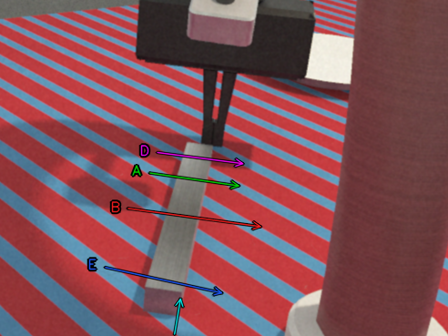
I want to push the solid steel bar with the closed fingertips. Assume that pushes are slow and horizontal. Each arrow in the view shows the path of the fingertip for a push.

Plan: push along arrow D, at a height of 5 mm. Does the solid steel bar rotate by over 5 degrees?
Yes
